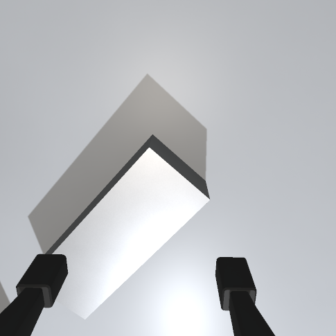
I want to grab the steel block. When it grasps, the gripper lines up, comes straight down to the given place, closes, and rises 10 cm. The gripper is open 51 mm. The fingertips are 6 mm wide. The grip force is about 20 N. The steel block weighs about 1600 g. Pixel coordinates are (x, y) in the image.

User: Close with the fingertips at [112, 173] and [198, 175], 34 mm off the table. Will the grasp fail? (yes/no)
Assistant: yes
